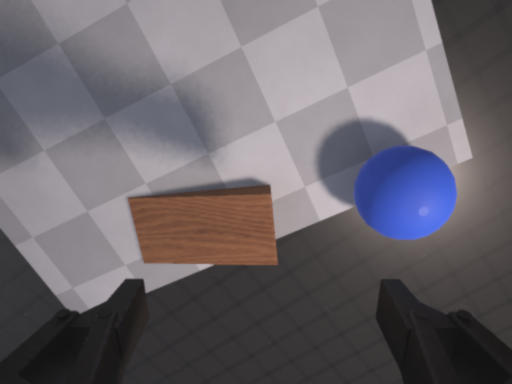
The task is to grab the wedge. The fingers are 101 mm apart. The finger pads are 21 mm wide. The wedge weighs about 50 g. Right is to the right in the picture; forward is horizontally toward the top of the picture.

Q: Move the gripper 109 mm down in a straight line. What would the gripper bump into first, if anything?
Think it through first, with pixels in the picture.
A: Path of the gripper's tip: (261, 299) to (261, 203)
Height above the table: 126 mm to 16 mm
After 93 mm, a finger hits the ball at (372, 208).
Answer: The ball
